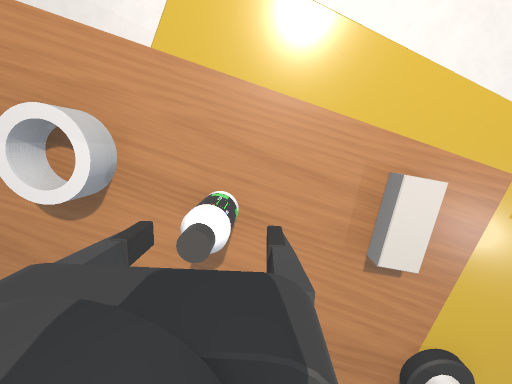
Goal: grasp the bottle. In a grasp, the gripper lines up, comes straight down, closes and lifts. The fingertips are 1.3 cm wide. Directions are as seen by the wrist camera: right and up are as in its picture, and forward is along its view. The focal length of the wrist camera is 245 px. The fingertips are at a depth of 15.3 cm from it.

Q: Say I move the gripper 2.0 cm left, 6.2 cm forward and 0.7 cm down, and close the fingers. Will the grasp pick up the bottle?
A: Yes.

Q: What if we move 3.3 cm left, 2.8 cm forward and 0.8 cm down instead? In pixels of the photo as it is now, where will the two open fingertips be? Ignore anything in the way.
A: (125, 238) and (220, 241)

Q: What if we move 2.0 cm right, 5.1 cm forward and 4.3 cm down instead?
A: (202, 274) and (287, 277)

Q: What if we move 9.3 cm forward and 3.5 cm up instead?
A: (192, 182) and (262, 185)

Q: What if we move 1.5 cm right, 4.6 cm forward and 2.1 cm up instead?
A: (195, 197) and (282, 200)
